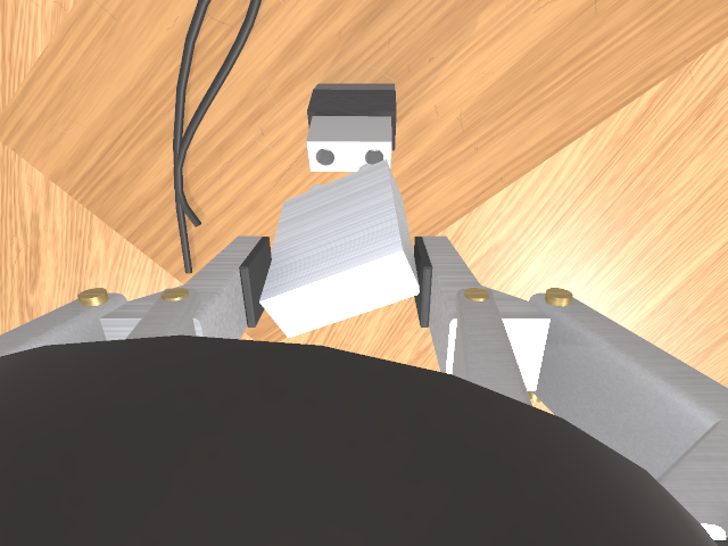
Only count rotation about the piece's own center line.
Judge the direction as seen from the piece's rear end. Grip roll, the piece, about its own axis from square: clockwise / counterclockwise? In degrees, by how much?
23° counterclockwise
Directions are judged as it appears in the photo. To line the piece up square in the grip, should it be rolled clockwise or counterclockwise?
clockwise
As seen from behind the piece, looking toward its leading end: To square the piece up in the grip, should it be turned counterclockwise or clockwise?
clockwise
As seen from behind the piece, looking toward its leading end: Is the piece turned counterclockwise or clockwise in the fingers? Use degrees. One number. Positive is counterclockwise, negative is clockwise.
+23
